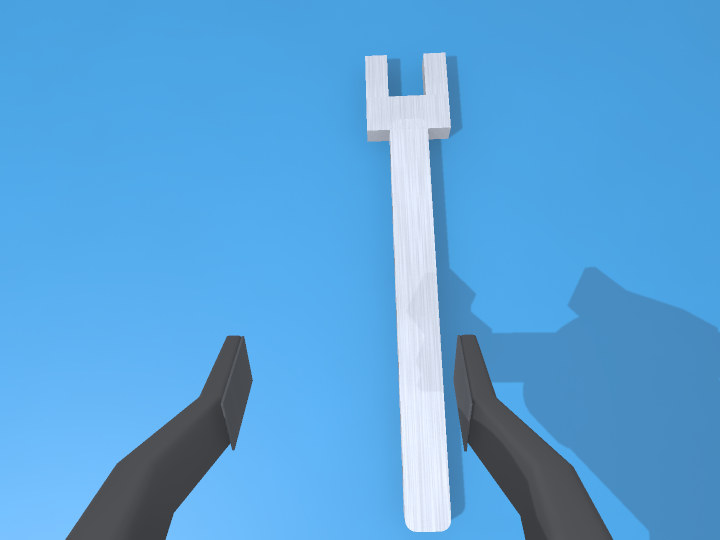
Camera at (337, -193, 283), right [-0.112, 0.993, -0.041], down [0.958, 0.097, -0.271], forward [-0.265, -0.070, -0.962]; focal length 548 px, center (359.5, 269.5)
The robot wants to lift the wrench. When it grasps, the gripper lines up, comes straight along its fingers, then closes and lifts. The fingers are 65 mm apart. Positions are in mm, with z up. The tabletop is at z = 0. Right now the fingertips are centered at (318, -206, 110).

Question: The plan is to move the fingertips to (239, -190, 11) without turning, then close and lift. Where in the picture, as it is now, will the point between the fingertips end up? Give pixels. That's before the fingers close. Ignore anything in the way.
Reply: (408, 231)

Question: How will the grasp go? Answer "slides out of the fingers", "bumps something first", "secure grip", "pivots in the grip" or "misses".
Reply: secure grip

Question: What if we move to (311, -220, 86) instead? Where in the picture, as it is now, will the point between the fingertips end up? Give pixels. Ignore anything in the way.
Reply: (318, 341)

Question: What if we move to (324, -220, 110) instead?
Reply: (302, 371)

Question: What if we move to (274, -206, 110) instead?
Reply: (366, 226)

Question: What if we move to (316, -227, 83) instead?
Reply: (298, 353)
